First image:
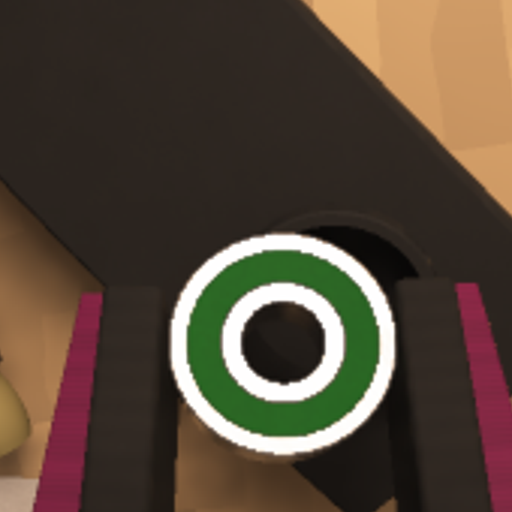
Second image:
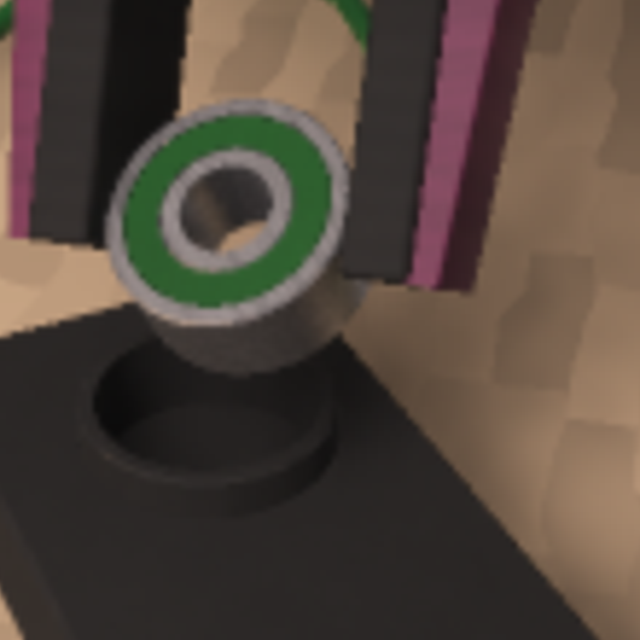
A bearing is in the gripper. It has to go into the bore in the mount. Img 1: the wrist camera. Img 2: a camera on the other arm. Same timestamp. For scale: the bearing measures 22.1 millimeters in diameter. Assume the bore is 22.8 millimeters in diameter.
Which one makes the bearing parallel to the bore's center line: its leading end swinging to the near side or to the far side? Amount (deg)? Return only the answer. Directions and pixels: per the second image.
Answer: 27° to the near side
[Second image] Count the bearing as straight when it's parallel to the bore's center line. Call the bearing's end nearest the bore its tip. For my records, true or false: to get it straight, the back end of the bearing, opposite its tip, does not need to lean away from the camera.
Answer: False
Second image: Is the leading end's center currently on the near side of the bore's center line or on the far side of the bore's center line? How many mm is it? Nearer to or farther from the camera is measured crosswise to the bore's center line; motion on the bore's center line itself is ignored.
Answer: 3.0 mm to the near side
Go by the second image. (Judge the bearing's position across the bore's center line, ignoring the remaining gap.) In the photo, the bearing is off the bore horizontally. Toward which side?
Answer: The right side
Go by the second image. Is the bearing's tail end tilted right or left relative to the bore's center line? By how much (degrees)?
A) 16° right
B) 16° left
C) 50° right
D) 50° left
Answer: B
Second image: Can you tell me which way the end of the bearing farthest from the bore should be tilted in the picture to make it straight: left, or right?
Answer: Right
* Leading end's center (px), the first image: (278, 359)
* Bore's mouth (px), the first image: (334, 316)
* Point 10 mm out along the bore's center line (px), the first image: (333, 344)
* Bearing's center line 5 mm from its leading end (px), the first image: (280, 350)
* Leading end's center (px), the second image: (256, 263)
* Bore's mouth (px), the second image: (207, 396)
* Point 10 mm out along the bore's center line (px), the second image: (204, 313)
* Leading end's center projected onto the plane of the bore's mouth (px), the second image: (258, 413)
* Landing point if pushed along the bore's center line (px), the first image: (286, 307)
